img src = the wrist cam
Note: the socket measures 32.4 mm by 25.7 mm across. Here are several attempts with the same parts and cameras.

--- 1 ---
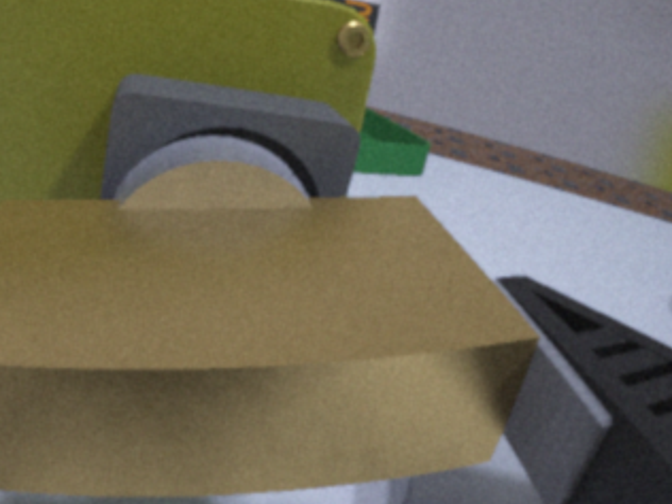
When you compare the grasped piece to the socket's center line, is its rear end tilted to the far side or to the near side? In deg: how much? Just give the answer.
far side, 1.5°

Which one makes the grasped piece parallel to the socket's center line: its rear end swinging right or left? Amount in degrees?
right, 0.9°

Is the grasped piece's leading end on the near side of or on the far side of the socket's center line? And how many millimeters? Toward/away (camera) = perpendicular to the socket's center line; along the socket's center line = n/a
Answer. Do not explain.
near side, 0.8 mm

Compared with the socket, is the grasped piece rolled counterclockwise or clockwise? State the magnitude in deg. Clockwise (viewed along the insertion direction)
counterclockwise, 8.8°

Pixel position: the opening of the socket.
(221, 226)

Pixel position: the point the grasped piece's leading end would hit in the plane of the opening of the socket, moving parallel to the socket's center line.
(207, 225)

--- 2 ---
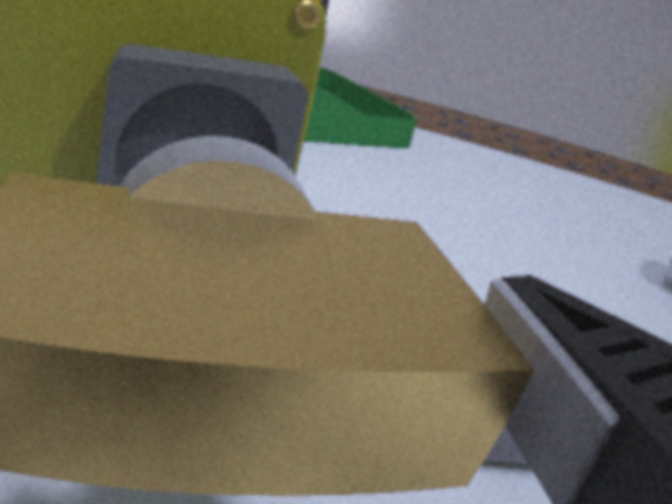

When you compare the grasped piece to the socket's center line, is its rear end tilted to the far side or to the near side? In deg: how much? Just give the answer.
0.0°

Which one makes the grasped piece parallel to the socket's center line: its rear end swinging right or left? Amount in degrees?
left, 0.1°

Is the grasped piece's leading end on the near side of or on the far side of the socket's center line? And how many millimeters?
0.0 mm

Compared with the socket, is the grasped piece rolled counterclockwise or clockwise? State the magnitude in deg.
0.0°

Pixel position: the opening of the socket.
(197, 164)

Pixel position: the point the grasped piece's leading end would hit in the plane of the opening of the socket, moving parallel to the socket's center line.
(197, 164)

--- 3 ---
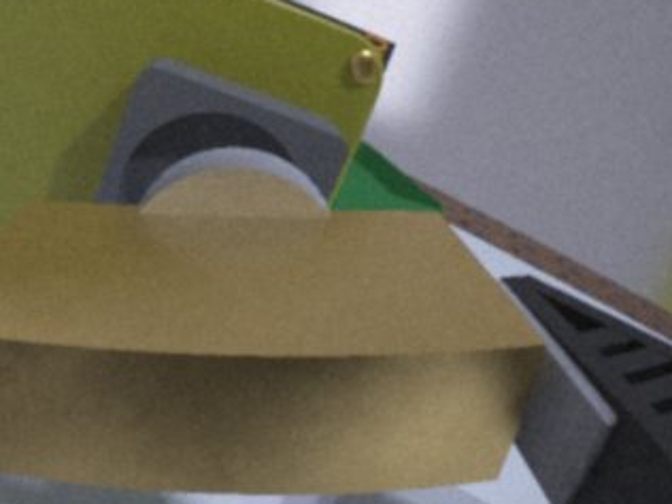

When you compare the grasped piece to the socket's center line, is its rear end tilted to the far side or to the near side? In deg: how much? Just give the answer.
0.0°

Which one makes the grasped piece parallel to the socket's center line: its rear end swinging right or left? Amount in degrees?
left, 0.1°

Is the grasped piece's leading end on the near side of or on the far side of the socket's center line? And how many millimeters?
far side, 1.4 mm

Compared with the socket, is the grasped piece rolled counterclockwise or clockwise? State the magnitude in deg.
counterclockwise, 19.6°

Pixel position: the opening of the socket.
(210, 202)

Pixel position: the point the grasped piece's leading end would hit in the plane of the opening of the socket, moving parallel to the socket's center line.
(231, 211)

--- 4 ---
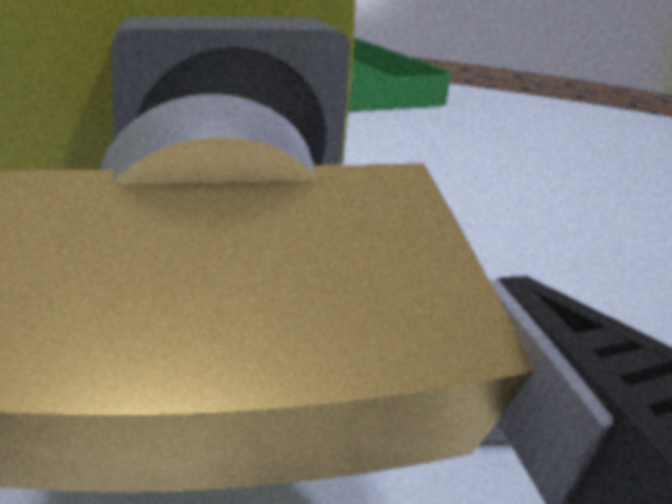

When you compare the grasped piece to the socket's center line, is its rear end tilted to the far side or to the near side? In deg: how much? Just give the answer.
far side, 15.4°

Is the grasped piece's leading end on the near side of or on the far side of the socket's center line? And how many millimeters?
far side, 0.4 mm

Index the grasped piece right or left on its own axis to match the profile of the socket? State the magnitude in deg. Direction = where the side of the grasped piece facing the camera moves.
0.0°

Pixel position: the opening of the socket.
(231, 144)

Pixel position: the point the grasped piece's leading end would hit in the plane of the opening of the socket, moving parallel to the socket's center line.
(200, 154)

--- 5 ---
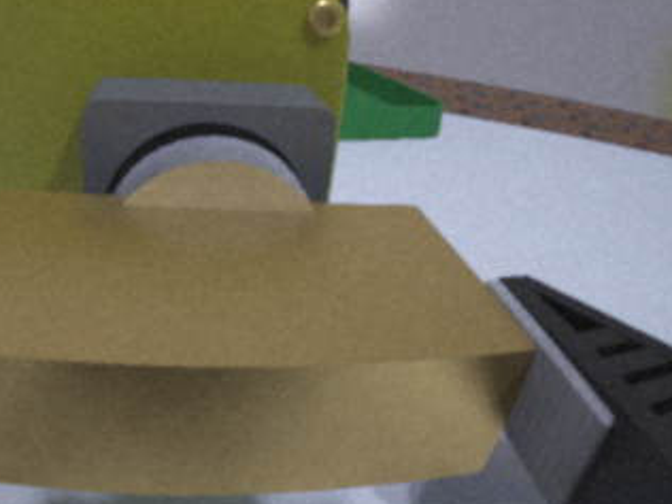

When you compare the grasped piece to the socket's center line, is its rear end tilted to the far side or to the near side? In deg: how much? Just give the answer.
0.0°

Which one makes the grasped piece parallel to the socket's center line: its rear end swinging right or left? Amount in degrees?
0.0°

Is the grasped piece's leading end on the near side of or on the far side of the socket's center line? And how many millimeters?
far side, 0.3 mm

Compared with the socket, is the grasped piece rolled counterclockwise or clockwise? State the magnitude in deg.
clockwise, 0.6°

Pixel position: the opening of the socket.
(205, 221)

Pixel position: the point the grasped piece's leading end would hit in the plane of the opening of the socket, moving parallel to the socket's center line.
(207, 222)
